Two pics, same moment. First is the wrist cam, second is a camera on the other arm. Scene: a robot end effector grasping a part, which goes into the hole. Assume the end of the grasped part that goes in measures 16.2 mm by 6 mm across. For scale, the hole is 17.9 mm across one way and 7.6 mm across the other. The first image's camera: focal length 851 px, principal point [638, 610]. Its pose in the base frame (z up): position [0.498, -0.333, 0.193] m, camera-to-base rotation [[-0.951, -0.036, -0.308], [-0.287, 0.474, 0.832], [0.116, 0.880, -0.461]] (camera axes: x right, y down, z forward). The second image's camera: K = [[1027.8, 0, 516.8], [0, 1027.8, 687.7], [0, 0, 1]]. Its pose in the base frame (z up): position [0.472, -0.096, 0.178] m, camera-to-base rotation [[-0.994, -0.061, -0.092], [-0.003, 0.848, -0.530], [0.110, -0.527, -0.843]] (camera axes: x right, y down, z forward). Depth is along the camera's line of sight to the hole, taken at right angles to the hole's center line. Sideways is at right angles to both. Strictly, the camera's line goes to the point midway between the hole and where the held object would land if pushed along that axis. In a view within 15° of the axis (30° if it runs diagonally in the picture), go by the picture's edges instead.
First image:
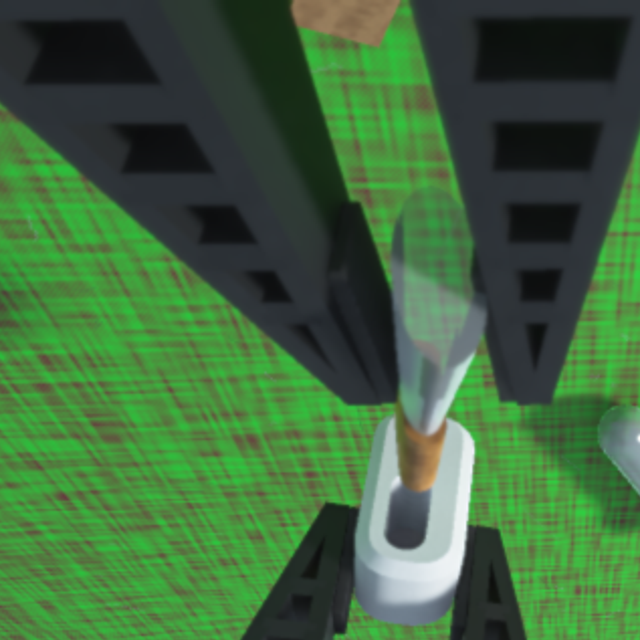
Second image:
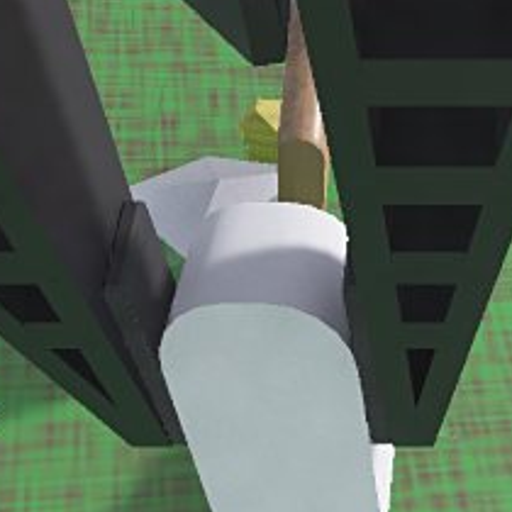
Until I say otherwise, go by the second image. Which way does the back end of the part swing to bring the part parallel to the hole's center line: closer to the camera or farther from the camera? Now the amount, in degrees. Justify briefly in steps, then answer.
Tip at [301, 186]
10 mm back along its center line: [307, 120]
If it were straight, that would be at [310, 142]
The difference has a component of 22.9 px closer to the camera
At about 7.45 px/mm, that's 22.9 / 7.45 = 3.1 mm
Its back end leans asin(3.1 / 10) = 18° that way, so its tip points farther from the camera
=> 18° farther

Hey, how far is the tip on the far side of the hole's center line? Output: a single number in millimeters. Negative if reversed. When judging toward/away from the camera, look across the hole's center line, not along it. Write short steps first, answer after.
The second image: tip at [301, 186], hole at [283, 302]
The first image: tip at [414, 446], hole at [408, 511]
Let g be the gap along the axis, d the offset away from the second image's camera, and s the offset to the right in the second image
s ≈ -0.7 mm
In the second image it looks 14.0 mm out along the axis: 0.61 g - 0.79 d = 14.0
In the first image it looks 10.7 mm out along the axis: 0.59 g + 0.76 d + 0.25 s = 10.7
Solving: g = 20.7 mm, d = -1.7 mm
=> -1.7

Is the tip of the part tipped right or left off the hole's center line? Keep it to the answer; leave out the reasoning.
right

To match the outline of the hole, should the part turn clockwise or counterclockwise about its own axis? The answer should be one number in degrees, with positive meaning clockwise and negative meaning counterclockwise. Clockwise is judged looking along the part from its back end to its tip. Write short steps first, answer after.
Across its tip, its midline runs from [278, 182] to [324, 189]
Matched to the hole, that would run from [278, 185] to [323, 186]
So it's rolled about 12° counterclockwise
=> +12

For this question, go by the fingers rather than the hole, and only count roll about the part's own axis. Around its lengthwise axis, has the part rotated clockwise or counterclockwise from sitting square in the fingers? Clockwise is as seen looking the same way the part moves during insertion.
counterclockwise
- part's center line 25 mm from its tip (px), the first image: [424, 379]
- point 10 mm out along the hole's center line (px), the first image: [412, 477]
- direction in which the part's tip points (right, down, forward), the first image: [-0.30, 0.20, 0.93]
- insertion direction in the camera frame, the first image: [-0.28, 0.50, 0.82]
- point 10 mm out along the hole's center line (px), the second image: [294, 251]
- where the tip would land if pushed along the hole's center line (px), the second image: [280, 288]
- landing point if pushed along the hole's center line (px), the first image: [407, 519]
